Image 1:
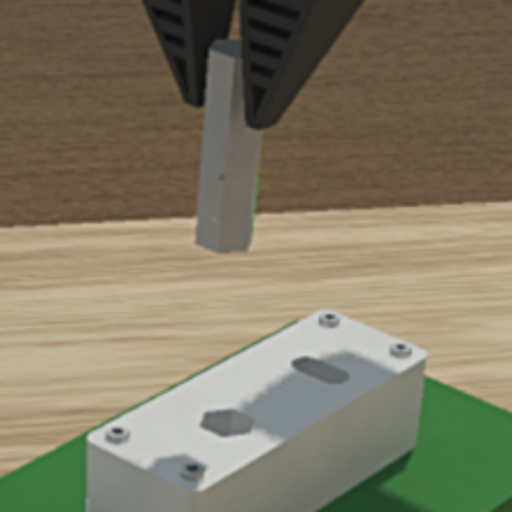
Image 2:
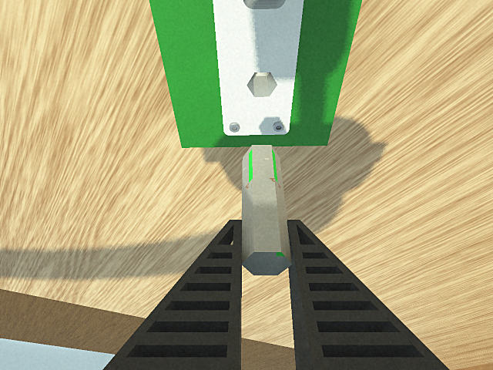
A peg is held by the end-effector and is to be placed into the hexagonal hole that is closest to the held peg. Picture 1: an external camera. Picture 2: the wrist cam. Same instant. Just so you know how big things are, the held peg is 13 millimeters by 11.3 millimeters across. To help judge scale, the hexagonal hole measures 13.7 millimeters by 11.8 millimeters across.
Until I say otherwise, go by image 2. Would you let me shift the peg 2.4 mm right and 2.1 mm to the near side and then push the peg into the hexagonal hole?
No. Tilt the peg's back end 3° to the far side, pivoting on its leading end. Then make that move, and push it straight in.
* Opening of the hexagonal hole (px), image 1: (227, 422)
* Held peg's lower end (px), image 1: (223, 242)
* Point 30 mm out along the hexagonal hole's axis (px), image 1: (234, 303)
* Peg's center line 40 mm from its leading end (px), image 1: (239, 56)
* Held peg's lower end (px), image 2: (261, 157)
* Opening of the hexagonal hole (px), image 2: (262, 85)
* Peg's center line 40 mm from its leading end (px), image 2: (266, 258)
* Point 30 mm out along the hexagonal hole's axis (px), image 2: (265, 127)
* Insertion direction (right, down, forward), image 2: [-0.01, -0.74, 0.67]
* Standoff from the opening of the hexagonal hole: 44.4 mm
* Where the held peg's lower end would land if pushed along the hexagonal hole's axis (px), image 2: (257, 89)
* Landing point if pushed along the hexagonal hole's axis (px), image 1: (213, 422)
